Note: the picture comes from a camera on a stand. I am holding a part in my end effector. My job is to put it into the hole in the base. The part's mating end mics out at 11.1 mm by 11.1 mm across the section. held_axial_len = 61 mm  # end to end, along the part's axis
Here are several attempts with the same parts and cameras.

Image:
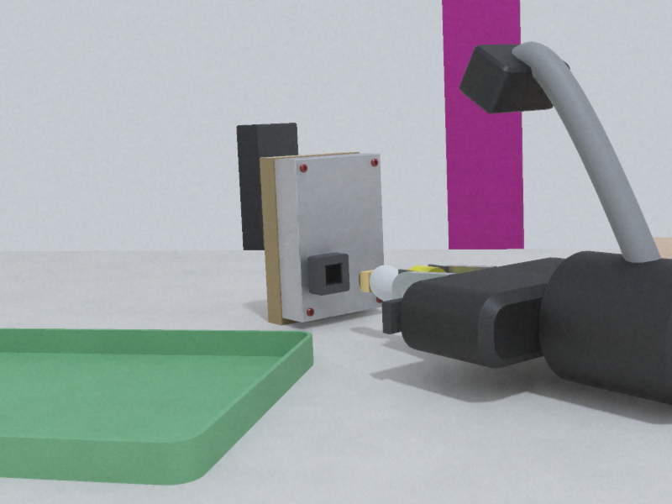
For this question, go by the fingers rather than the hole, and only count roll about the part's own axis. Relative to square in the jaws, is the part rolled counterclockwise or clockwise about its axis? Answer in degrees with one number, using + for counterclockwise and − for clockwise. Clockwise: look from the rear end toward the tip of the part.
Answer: 0
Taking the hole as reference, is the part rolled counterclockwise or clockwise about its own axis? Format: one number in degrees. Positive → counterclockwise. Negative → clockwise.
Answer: 0
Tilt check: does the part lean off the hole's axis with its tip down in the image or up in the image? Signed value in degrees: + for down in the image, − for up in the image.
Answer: 0
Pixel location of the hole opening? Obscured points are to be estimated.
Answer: [334, 274]
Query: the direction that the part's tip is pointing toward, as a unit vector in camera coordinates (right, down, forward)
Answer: [-0.61, -0.08, 0.79]
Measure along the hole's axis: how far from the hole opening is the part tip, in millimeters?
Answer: 26.6 mm

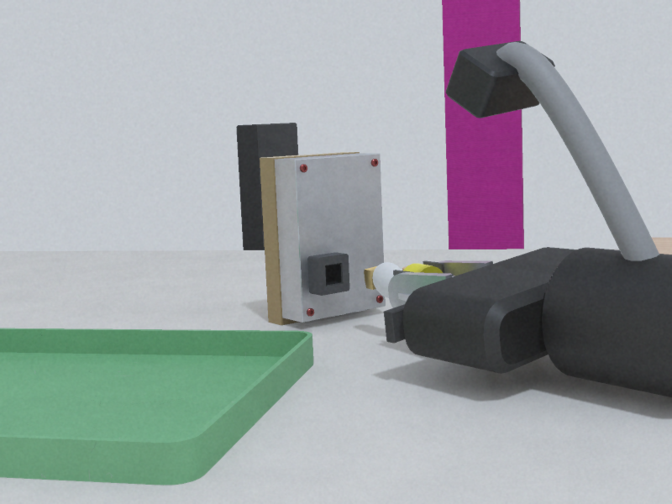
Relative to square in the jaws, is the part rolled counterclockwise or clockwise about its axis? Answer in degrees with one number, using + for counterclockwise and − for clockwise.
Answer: 0
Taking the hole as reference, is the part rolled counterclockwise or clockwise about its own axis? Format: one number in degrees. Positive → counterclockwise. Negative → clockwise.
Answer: 5
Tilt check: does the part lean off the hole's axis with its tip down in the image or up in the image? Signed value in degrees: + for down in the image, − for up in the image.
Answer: -2
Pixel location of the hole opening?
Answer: [334, 274]
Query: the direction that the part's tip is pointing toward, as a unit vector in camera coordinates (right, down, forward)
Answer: [-0.51, -0.10, 0.85]
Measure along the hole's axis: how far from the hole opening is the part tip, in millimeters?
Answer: 24.0 mm

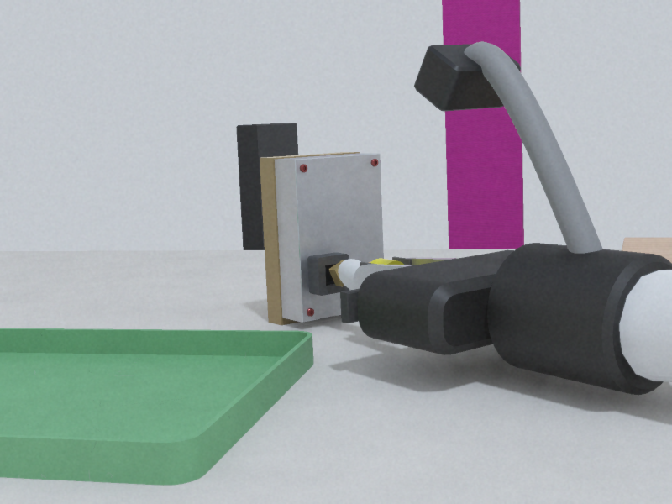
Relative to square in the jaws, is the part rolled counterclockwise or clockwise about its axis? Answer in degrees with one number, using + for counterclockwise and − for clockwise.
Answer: 24
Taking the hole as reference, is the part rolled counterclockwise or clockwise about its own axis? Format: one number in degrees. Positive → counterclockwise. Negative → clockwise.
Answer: 24
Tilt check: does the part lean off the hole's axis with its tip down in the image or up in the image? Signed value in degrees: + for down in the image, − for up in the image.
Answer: -1
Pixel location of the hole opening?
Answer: [334, 274]
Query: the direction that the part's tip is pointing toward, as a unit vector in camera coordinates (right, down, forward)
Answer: [-0.56, -0.08, 0.83]
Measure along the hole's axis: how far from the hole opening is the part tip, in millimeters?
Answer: 0.8 mm
